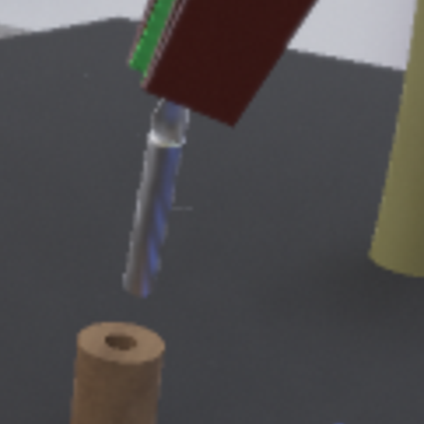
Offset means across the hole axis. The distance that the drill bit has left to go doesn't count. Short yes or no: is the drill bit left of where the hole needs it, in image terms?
No

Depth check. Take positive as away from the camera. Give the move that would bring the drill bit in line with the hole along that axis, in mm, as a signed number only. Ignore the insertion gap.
-3.1

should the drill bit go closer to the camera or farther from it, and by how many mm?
closer to the camera, 3.1 mm

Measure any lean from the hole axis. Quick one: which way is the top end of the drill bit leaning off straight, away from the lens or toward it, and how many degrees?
Toward the lens, 20°

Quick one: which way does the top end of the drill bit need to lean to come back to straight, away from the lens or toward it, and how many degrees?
Away from the lens, 20°

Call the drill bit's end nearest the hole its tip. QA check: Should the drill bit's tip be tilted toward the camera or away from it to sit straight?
The tip should be tilted 20° toward the camera.

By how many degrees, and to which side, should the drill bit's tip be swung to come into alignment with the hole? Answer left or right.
3 degrees, right
